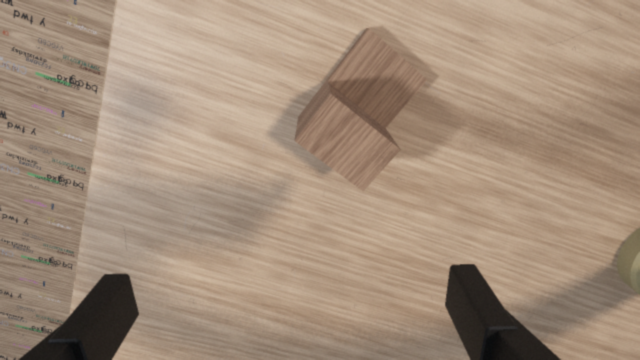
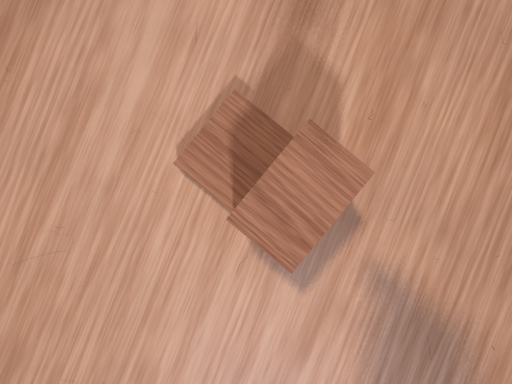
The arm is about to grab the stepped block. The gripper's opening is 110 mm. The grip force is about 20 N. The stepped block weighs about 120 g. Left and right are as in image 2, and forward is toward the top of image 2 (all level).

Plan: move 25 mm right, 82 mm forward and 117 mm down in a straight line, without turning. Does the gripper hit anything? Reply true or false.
false
